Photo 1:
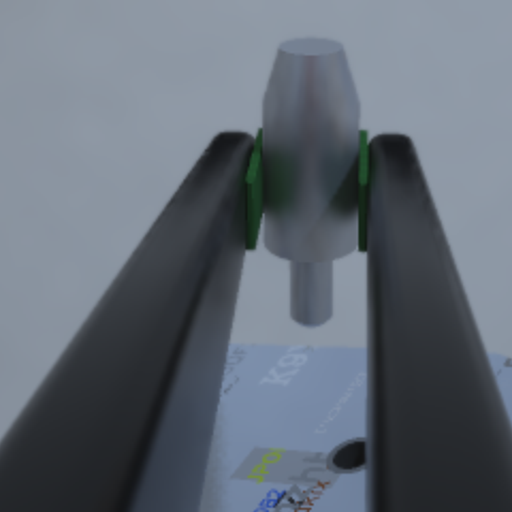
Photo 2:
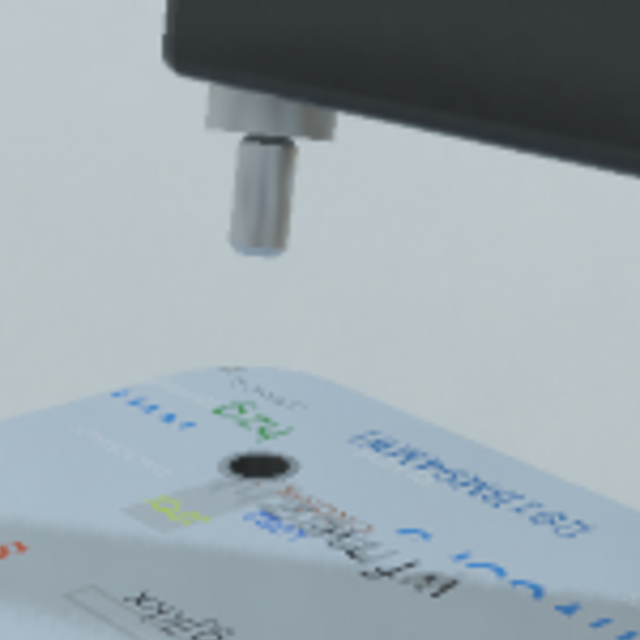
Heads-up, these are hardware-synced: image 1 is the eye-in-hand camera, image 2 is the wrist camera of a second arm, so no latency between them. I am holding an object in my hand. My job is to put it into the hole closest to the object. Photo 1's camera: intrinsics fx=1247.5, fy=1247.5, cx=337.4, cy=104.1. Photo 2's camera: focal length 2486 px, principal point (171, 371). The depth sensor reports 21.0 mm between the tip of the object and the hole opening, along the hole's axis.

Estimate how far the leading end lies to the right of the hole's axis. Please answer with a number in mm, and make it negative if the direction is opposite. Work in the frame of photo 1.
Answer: 0
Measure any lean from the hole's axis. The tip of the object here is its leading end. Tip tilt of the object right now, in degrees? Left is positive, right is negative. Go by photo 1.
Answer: +16°
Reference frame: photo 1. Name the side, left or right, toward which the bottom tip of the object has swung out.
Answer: left
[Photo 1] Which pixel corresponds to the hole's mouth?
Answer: (354, 455)
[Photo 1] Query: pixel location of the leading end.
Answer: (311, 320)
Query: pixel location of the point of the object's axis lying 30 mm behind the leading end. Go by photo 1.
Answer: (311, 98)
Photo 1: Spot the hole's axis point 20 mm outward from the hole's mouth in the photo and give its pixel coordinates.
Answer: (313, 327)
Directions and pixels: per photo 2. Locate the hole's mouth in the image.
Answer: (258, 466)
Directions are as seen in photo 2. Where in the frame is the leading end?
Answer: (256, 255)
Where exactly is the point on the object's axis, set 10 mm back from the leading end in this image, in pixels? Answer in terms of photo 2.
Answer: (268, 146)
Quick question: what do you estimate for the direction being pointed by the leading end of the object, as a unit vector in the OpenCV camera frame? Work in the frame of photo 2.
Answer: [-0.10, 0.99, 0.10]
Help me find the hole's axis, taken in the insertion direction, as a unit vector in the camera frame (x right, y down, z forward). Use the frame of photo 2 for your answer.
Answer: [0.01, 0.94, 0.35]
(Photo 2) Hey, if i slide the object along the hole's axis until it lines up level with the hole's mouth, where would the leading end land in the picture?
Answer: (257, 466)
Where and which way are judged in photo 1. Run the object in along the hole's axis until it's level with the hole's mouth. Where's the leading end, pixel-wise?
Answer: (354, 454)
